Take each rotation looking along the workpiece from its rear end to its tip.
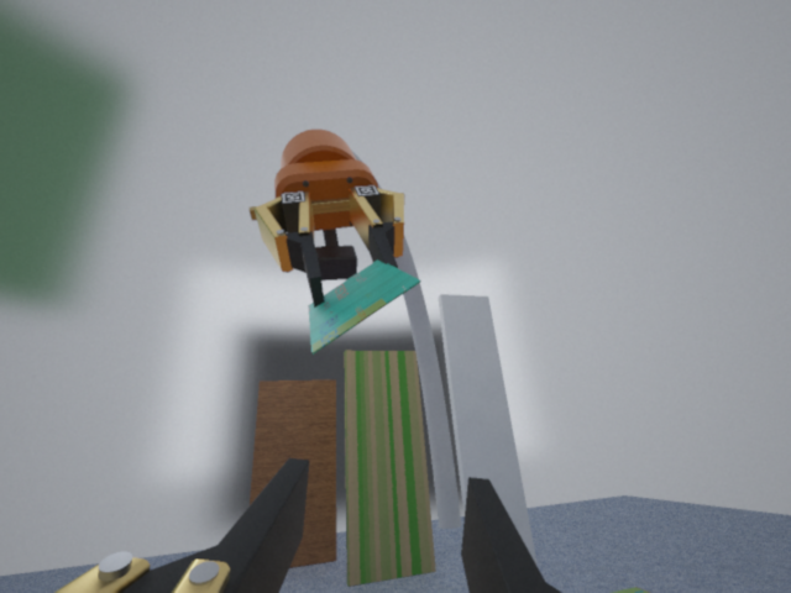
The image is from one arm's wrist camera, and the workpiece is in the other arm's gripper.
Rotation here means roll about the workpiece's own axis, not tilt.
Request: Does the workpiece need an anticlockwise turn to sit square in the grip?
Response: Yes

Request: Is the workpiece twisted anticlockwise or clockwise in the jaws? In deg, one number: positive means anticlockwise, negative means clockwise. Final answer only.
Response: -25
